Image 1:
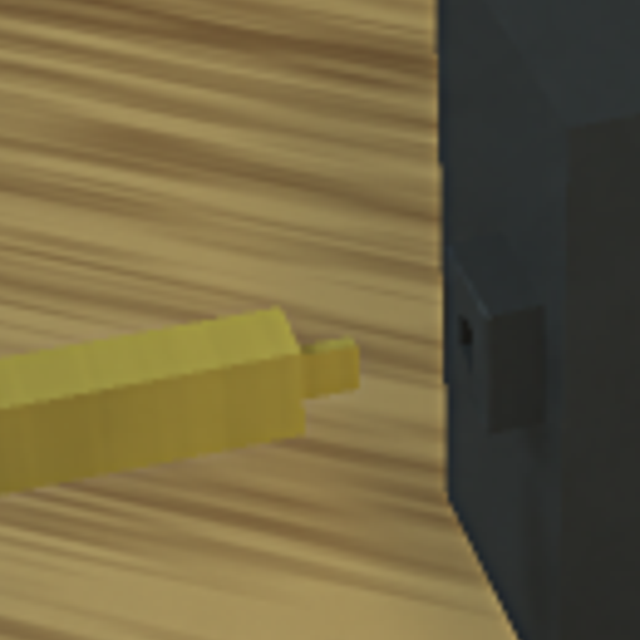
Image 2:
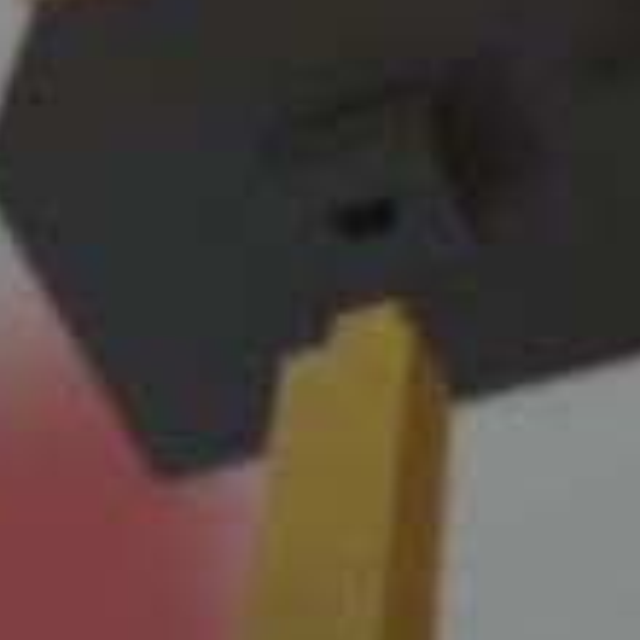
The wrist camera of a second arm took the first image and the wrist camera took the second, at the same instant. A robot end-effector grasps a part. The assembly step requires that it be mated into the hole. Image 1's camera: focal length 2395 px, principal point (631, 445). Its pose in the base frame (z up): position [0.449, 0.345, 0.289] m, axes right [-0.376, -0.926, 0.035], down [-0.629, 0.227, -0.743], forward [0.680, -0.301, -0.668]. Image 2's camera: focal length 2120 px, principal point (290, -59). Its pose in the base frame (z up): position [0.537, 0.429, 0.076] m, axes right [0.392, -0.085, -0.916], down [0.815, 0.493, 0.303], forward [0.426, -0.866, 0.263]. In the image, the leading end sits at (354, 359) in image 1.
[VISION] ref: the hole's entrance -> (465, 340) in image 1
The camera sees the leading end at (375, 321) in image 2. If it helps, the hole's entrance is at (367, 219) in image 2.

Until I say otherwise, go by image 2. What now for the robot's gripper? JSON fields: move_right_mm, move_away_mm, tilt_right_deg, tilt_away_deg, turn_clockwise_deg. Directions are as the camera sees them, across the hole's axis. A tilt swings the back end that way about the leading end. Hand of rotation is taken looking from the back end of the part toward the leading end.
{"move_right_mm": -1.3, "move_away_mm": -1.3, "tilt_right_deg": 1, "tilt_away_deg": -1, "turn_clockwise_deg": 2}
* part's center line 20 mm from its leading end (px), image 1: (169, 394)
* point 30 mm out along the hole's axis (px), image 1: (191, 402)
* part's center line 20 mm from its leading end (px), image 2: (353, 502)
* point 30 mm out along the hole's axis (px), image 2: (345, 465)
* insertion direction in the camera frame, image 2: [0.09, -0.49, 0.87]
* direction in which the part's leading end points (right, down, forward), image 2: [0.11, -0.51, 0.85]
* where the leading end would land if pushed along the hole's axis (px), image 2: (382, 232)
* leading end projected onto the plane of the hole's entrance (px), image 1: (460, 335)
